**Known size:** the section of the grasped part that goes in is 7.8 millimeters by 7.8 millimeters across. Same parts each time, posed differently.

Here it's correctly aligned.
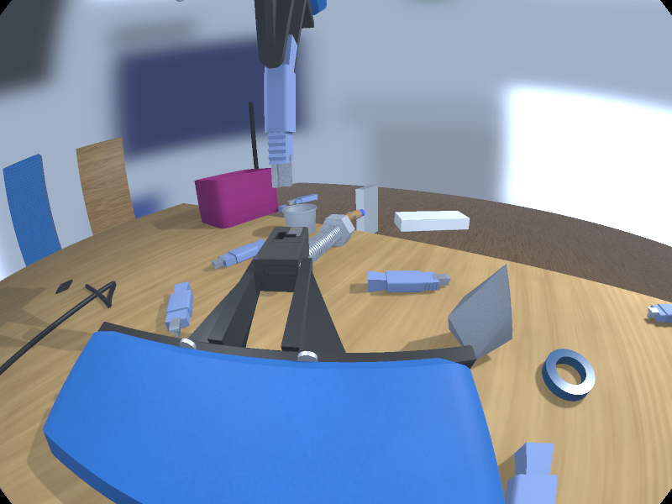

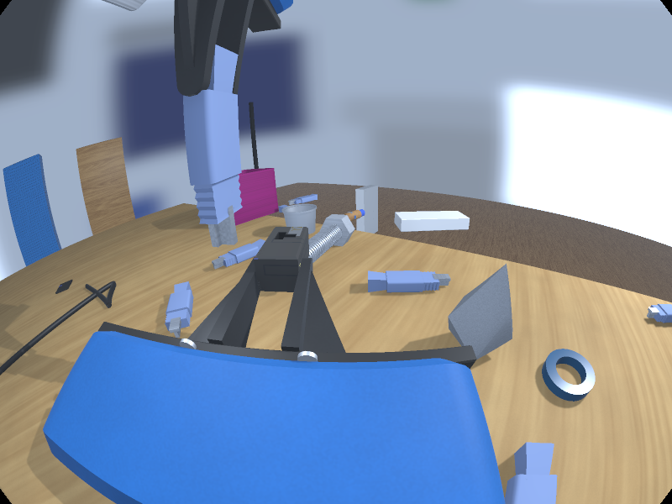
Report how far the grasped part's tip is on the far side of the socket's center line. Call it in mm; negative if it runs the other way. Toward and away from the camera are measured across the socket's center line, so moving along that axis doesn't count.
-24
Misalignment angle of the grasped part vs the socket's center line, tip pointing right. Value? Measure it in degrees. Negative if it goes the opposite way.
1
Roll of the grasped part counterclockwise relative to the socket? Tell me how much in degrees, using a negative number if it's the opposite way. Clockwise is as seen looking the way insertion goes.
-7
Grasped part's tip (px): x=226, y=242

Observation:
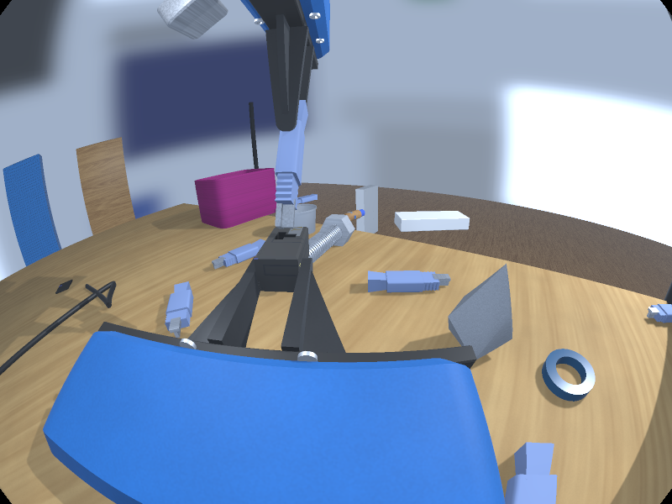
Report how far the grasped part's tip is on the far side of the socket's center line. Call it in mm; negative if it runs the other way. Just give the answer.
0
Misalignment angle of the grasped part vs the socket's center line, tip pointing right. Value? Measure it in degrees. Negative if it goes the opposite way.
-7
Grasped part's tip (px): x=285, y=227

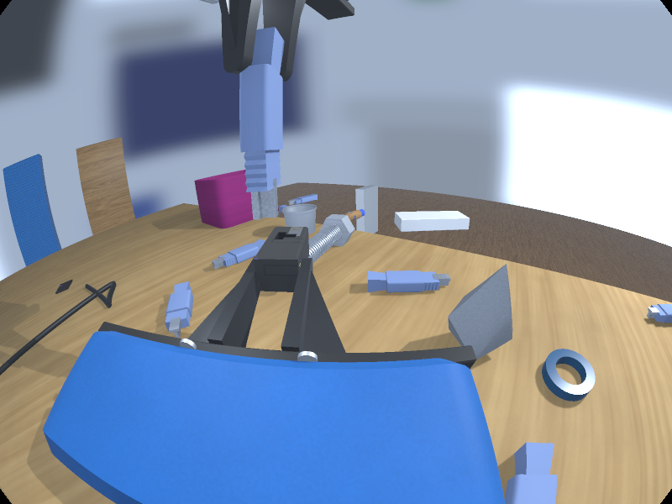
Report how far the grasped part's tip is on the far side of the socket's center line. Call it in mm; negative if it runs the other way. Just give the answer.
-23
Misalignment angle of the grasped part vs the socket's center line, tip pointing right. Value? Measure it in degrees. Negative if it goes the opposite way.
0
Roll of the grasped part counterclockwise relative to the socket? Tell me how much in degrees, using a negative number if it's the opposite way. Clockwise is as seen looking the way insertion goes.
-2
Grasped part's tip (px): x=267, y=216

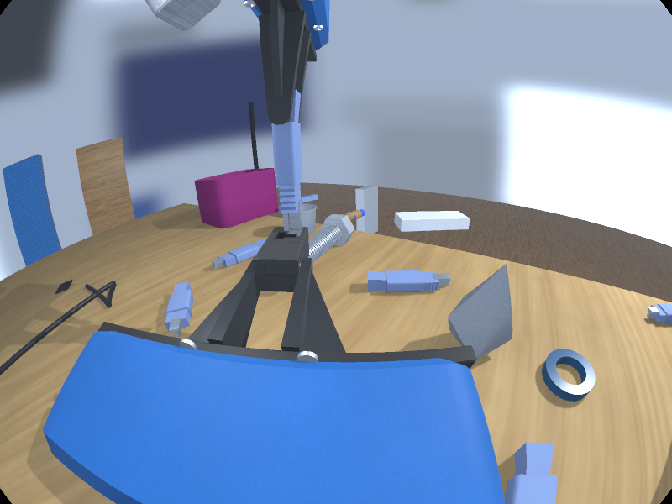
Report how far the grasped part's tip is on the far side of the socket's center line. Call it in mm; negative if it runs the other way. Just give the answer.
9
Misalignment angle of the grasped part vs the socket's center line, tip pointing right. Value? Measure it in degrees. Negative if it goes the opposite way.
1
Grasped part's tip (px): x=293, y=227

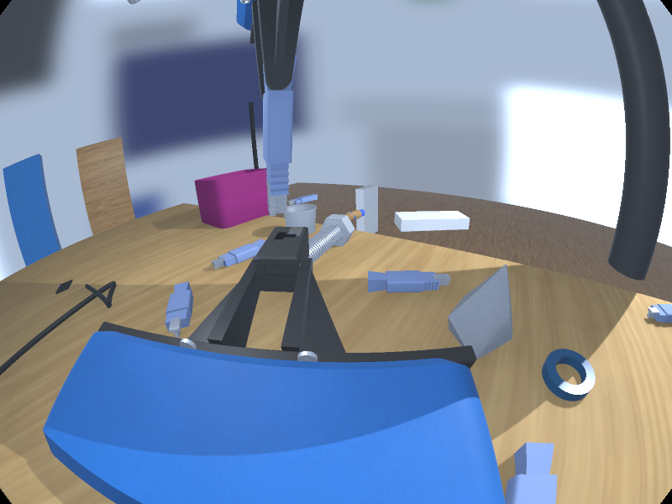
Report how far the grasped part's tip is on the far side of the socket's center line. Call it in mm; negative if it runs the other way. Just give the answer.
-3
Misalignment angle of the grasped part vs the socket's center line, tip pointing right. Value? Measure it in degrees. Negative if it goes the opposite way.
-2
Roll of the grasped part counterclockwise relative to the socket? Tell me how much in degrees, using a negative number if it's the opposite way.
21
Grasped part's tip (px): x=277, y=212

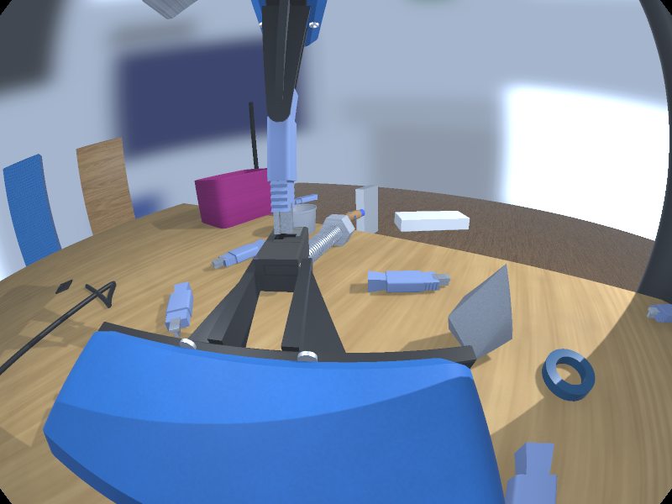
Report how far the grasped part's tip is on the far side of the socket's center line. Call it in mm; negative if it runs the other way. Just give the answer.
-2
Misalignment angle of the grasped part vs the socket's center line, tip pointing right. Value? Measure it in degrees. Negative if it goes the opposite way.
-1
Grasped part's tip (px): x=284, y=232

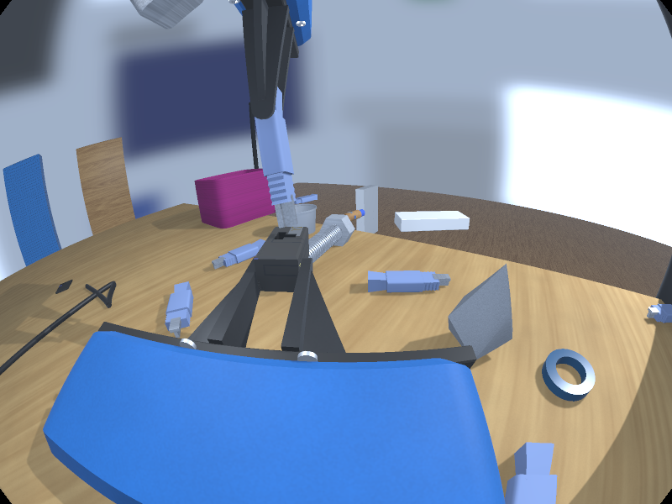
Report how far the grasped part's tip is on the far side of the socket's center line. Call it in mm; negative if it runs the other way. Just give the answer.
-1
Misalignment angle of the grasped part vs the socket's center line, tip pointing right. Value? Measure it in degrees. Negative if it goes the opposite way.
7
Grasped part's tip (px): x=289, y=225
